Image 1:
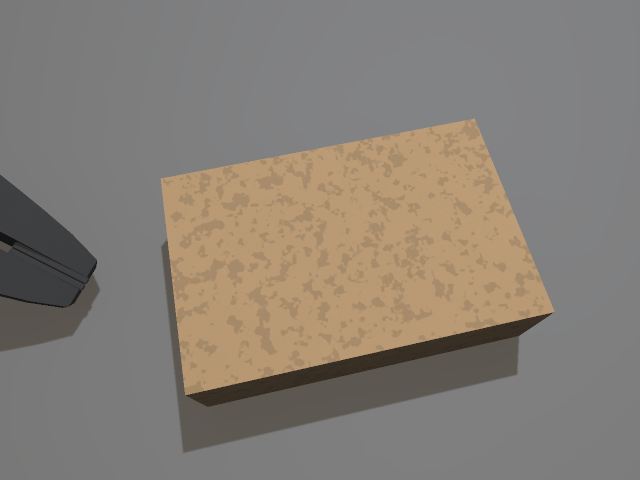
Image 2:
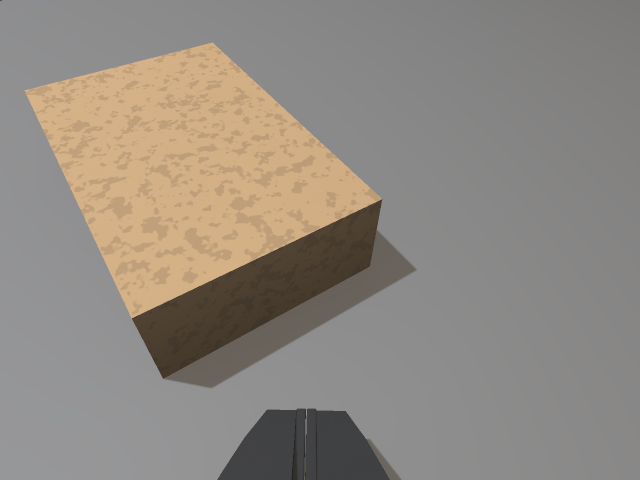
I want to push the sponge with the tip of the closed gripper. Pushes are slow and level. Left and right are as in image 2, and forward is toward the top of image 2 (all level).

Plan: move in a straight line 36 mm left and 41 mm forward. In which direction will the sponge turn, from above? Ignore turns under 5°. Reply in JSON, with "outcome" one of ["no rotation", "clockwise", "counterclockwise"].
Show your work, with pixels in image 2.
The push goes from [305, 437] to [182, 286].
In image 2, it goes mostly up.
The center of mass is at [192, 176]. Projected to the push's height, it's at [196, 193].
The push's line passes left of the center of mass.
Pushing up, left of the center of mass, turns it clockwise.
Answer: {"outcome": "clockwise"}
